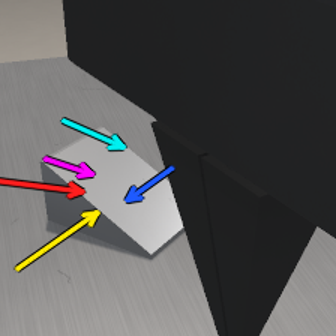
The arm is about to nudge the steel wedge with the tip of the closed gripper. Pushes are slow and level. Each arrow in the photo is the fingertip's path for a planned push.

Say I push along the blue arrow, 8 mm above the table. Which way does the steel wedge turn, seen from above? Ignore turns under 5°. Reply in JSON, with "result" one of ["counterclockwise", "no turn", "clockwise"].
{"result": "clockwise"}

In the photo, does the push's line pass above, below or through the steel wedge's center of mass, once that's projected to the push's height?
Below it
